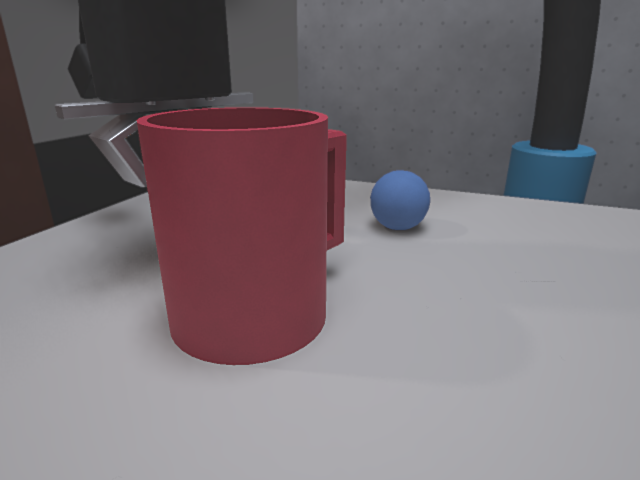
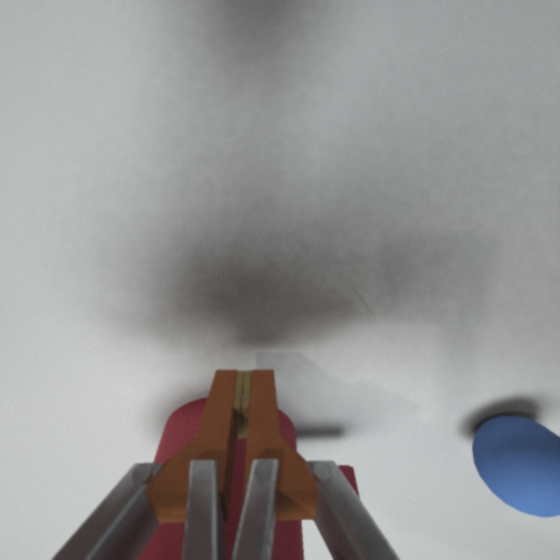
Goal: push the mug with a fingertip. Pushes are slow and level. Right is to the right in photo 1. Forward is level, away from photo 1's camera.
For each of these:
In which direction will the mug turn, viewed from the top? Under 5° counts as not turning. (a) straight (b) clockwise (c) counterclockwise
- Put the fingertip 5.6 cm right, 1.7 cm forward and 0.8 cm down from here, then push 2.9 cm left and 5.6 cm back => c
